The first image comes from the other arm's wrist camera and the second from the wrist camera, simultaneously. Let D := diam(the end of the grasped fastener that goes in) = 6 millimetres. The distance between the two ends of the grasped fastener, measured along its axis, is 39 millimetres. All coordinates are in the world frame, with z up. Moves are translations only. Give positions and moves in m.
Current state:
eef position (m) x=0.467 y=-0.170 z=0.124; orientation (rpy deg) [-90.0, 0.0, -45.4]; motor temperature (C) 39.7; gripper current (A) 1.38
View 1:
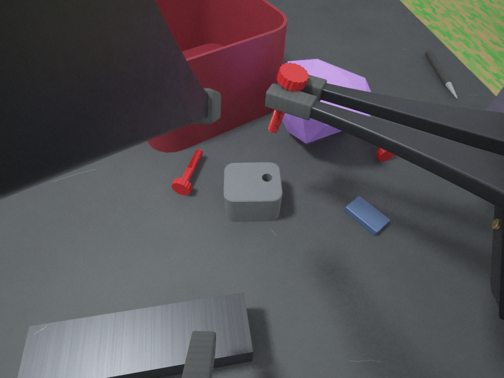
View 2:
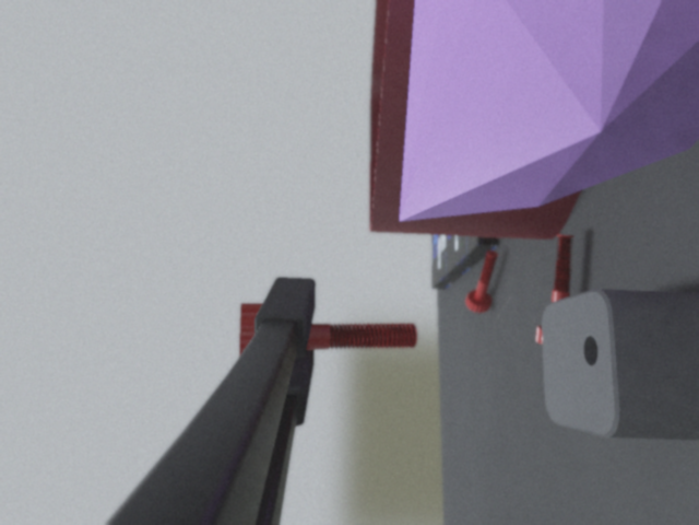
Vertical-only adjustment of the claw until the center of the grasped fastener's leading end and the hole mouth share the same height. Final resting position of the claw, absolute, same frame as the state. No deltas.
x=0.467 y=-0.170 z=0.082
